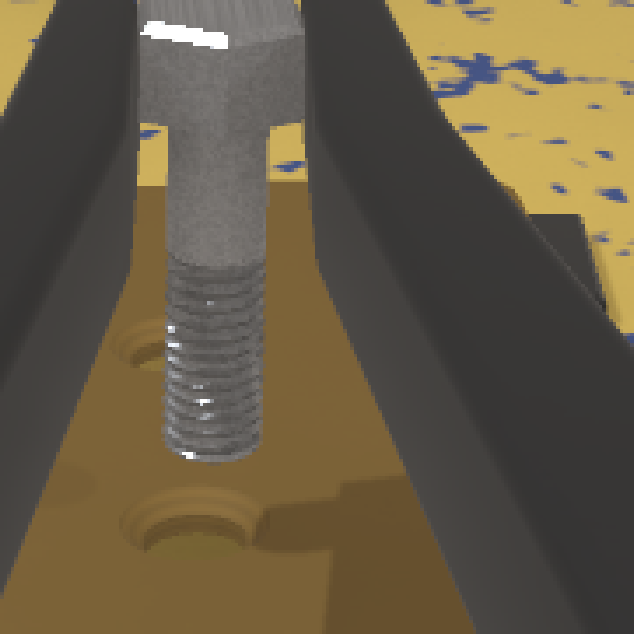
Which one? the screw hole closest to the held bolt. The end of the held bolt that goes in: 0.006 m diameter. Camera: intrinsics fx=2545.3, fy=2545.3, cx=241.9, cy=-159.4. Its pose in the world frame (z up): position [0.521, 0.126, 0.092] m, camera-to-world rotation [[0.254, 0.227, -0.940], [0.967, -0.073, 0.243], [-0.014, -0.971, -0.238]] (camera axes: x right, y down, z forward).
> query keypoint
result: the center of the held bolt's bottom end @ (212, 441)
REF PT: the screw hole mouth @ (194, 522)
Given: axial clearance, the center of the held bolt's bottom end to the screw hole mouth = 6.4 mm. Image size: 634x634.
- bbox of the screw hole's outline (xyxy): [142, 496, 247, 548]
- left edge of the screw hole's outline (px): (142, 523)
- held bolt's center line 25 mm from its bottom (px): (220, 39)
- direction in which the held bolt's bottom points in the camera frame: [-0.02, 0.97, 0.24]
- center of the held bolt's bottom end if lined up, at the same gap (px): (192, 425)
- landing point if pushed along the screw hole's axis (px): (213, 539)

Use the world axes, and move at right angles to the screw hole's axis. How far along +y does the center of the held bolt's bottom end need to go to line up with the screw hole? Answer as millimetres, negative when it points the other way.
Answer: -0.6

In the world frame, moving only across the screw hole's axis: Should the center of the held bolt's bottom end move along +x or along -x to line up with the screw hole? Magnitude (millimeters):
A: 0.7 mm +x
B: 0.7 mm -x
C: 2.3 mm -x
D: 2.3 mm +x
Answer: C

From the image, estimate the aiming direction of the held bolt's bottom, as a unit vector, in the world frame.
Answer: [-0.01, -0.03, -1.00]

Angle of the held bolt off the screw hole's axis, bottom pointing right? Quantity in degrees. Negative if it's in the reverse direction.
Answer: -2

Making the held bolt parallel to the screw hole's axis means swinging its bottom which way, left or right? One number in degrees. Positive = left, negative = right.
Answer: -2

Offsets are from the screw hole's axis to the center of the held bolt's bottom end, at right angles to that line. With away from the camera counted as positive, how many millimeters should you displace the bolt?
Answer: 2.1 mm

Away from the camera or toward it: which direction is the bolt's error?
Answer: Toward the camera.

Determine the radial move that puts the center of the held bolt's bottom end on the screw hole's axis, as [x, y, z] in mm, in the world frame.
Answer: [-2.3, -0.6, 0.0]

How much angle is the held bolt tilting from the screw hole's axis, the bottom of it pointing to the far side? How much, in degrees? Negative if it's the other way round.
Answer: 0

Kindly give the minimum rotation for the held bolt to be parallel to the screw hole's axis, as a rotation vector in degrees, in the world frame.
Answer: [2, 0, 0]

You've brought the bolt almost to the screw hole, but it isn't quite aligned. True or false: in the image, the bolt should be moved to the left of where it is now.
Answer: True
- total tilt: 2°
